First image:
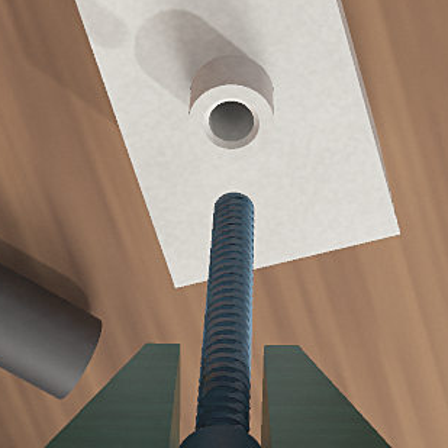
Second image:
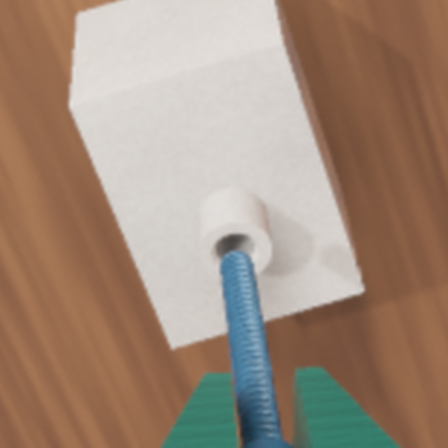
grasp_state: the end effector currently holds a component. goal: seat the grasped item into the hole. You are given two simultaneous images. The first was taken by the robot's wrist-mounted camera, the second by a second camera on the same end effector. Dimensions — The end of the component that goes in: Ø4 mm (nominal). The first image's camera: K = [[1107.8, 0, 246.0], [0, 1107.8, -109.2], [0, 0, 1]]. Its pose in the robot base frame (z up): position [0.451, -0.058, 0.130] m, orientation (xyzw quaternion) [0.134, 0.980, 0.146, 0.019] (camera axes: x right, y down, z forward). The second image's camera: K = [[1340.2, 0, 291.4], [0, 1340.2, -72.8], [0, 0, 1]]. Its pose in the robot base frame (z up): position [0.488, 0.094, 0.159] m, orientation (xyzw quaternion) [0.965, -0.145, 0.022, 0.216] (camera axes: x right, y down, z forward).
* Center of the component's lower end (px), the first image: [234, 208]

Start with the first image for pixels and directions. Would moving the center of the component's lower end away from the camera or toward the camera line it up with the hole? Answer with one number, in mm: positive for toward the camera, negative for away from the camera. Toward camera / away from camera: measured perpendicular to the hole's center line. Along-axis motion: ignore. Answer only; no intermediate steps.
5

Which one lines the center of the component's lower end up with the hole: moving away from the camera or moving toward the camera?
Toward
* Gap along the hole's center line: 8 mm
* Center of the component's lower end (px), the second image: [236, 264]
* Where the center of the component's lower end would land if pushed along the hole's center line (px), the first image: [234, 164]
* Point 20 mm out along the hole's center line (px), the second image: [248, 371]
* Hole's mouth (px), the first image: [231, 124]
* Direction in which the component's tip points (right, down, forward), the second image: [-0.13, -0.39, 0.91]
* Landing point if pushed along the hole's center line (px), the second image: [231, 220]
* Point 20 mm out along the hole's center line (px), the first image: [228, 241]
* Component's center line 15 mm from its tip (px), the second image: [249, 354]
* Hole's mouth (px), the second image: [235, 252]

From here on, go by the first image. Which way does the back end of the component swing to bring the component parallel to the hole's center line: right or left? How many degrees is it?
1° right

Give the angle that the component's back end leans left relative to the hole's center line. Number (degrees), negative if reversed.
1
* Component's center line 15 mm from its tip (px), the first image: [228, 315]

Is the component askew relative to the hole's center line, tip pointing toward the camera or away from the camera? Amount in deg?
2° toward
